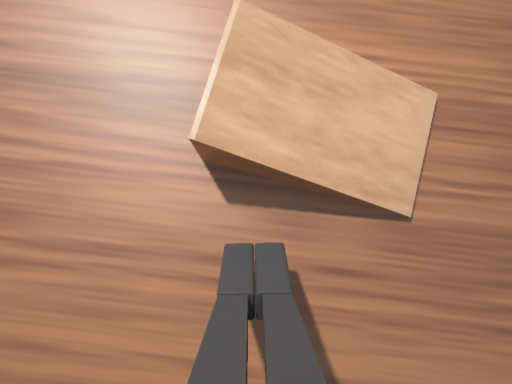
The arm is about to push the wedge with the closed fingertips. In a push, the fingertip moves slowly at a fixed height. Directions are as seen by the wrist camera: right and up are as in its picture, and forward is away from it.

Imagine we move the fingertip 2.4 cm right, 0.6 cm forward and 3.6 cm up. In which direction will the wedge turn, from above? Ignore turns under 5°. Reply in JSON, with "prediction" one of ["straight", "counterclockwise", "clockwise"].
{"prediction": "counterclockwise"}

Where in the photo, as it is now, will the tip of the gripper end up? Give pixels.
[318, 155]

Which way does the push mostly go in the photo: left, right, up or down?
up

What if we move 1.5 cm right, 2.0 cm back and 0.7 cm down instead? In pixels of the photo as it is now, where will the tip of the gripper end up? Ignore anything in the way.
[304, 292]
